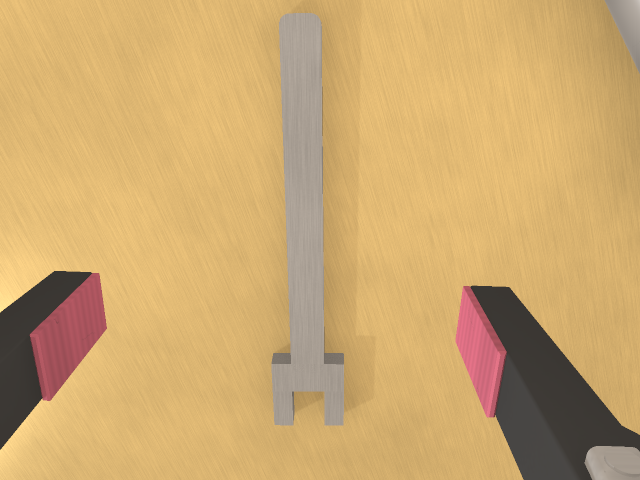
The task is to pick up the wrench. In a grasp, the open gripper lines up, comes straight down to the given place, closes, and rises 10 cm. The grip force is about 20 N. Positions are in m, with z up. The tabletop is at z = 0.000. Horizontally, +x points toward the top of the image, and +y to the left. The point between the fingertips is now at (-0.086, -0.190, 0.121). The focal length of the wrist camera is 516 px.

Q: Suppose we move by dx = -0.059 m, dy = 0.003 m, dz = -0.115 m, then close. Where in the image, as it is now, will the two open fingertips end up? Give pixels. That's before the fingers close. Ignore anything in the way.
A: (212, 297) and (386, 303)

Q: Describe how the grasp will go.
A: It's held firmly, and lifts cleanly.

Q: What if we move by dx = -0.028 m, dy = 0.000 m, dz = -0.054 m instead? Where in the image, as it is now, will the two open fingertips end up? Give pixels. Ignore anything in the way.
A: (177, 299) and (416, 308)

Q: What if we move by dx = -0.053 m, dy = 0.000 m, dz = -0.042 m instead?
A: (175, 378) and (416, 387)

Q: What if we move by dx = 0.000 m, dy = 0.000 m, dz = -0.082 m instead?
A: (191, 201) and (409, 208)

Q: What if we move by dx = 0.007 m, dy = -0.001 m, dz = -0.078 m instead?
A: (188, 186) and (414, 194)

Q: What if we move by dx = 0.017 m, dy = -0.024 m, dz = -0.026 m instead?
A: (219, 202) and (529, 213)

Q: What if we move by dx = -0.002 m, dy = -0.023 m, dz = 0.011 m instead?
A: (186, 334) and (574, 348)

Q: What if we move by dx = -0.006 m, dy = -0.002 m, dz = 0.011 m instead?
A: (98, 347) and (478, 361)
